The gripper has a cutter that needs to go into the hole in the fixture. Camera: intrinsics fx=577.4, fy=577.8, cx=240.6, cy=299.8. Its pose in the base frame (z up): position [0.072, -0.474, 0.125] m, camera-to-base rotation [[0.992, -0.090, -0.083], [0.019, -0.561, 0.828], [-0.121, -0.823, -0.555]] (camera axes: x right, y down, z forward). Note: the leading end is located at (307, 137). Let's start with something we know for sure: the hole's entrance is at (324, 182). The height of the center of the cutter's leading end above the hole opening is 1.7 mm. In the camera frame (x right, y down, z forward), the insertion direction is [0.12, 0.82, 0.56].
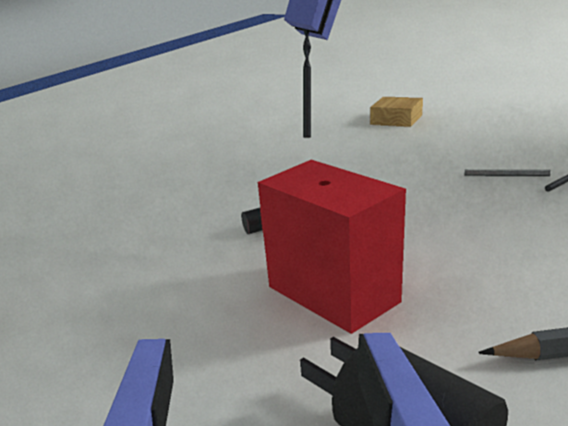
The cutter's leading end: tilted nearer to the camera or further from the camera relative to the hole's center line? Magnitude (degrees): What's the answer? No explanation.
28 deg nearer
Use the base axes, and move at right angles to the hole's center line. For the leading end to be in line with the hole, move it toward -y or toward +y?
-y
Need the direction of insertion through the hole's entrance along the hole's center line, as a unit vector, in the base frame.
[0.00, 0.00, -1.00]
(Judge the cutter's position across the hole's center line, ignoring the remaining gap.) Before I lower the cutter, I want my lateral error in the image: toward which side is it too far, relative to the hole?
The left.
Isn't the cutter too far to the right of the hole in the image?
No
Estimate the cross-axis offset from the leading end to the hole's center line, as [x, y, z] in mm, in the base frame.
[2.5, -42.9, 0.0]
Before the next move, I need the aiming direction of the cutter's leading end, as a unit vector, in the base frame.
[-0.08, -0.47, -0.88]
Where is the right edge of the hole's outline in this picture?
(330, 182)
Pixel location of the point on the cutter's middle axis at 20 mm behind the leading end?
(307, 86)
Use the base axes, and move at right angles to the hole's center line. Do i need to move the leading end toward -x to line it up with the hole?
No
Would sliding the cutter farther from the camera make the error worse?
Yes
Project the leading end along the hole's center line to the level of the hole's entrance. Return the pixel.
(307, 141)
